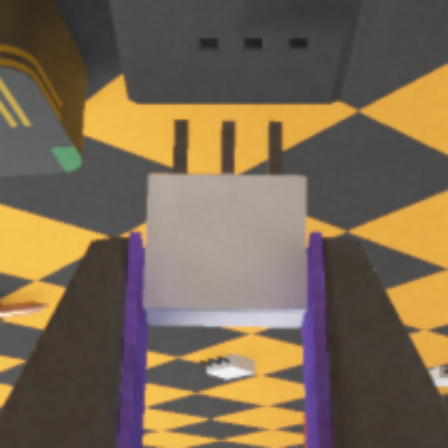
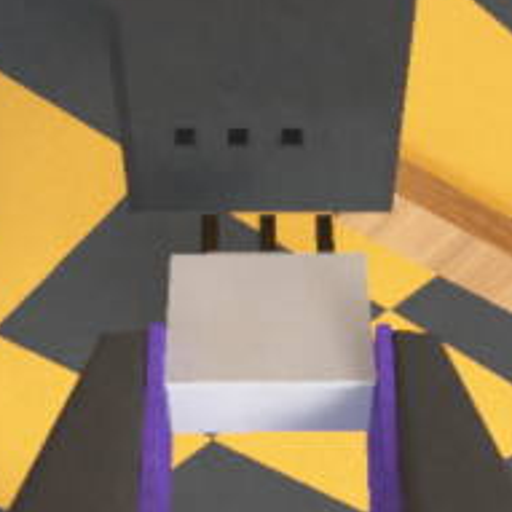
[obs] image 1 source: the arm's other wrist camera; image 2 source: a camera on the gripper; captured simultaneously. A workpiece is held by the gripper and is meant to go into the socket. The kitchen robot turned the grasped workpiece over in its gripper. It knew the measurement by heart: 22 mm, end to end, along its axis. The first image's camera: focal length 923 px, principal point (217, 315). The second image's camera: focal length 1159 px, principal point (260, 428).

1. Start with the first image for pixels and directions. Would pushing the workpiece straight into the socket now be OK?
Not yet. Tilt the workpiece's tail end 2 degrees nearer to the camera, pivoting on its tip. Shift the workpiece 2.8 mm to the right and 0.8 mm further from the camera. Then slide it straight in.

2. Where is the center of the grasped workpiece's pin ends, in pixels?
(228, 123)

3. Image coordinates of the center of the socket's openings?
(254, 45)

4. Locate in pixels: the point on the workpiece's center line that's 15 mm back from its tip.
(225, 254)

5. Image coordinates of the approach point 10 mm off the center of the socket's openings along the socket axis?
(254, 124)

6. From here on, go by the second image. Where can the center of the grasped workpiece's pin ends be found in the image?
(267, 221)

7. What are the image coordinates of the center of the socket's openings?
(237, 138)

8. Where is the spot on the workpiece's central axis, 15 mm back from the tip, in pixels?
(269, 344)

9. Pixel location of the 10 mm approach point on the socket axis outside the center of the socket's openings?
(235, 211)

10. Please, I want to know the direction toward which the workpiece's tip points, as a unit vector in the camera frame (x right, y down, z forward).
[-0.01, -0.78, 0.62]

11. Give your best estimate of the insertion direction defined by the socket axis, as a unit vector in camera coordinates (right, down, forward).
[0.01, -0.81, 0.59]

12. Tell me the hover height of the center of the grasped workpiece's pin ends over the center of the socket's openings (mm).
10.4

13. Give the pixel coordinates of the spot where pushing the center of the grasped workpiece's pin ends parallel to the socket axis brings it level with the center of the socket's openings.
(267, 144)

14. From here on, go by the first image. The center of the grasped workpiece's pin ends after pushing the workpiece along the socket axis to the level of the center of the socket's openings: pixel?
(228, 41)
